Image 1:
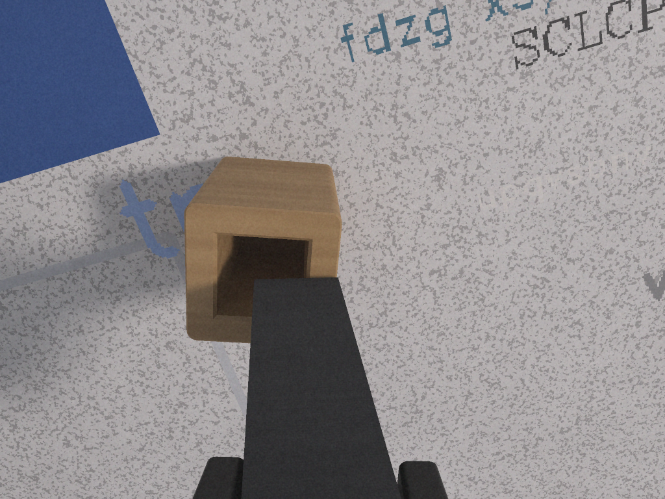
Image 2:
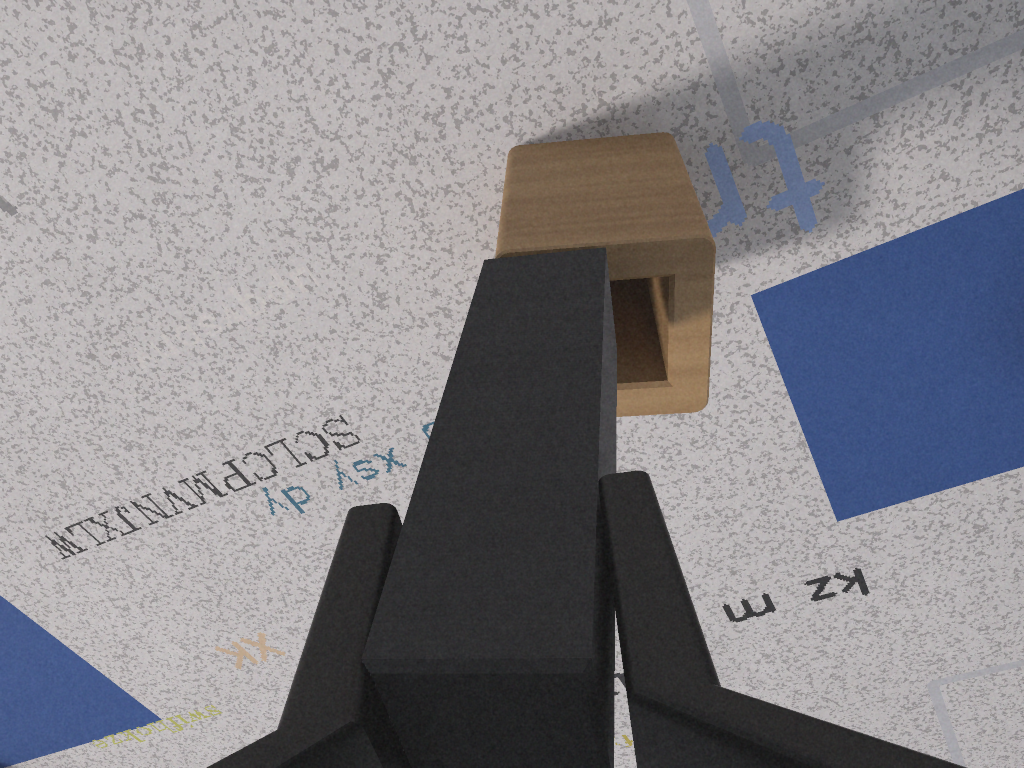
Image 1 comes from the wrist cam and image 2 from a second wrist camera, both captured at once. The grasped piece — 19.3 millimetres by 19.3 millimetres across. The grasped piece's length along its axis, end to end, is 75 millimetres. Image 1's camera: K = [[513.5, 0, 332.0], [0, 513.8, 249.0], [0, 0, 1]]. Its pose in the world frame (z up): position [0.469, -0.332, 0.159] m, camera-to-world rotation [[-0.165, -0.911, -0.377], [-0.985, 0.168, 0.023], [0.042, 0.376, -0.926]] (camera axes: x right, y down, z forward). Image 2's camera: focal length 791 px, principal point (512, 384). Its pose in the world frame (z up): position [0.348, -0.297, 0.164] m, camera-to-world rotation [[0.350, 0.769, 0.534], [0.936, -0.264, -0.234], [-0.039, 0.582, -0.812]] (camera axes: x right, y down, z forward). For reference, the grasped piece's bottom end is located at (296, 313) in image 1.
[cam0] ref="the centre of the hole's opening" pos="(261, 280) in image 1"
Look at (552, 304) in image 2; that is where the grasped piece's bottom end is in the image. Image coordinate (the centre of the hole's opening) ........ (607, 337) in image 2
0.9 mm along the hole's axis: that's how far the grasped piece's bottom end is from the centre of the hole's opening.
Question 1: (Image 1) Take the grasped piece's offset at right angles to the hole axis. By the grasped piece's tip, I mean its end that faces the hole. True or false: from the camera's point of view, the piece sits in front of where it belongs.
False

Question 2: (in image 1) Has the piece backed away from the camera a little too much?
Yes

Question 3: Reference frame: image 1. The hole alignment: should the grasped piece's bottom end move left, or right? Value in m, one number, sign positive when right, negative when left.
-0.0091

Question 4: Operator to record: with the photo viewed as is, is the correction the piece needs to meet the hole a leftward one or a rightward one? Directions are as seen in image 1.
Leftward

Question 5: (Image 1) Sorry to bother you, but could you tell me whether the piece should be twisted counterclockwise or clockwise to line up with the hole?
Clockwise

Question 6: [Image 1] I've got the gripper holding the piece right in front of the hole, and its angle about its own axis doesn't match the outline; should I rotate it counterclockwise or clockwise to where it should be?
Rotate it 3° clockwise.

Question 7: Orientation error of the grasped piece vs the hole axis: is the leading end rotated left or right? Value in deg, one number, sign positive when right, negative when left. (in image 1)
-4

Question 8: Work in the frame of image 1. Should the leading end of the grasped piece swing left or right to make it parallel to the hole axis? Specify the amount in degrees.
4° right

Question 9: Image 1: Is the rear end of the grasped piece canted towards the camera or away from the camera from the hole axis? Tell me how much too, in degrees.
0°

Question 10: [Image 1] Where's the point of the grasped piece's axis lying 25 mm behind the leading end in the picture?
(302, 377)

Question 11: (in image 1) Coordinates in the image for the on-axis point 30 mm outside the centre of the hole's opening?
(247, 352)

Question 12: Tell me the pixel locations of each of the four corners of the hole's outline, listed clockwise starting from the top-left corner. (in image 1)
(216, 235), (308, 242), (302, 321), (216, 316)

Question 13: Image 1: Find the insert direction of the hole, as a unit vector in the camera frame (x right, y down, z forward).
[-0.04, -0.38, 0.93]

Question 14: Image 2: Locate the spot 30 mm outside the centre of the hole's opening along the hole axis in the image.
(619, 452)

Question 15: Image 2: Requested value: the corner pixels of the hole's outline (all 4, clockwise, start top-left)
(541, 288), (669, 278), (668, 383), (550, 390)

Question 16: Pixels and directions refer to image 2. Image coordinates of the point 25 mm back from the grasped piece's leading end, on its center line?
(540, 394)

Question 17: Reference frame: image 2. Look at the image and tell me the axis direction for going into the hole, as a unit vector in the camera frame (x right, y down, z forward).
[0.04, -0.58, 0.81]

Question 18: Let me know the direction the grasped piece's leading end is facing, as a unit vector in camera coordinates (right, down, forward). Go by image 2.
[0.11, -0.58, 0.81]

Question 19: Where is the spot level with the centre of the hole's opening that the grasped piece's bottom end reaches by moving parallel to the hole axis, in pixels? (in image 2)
(552, 301)

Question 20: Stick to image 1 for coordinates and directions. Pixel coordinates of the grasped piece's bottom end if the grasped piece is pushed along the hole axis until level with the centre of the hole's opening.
(296, 311)
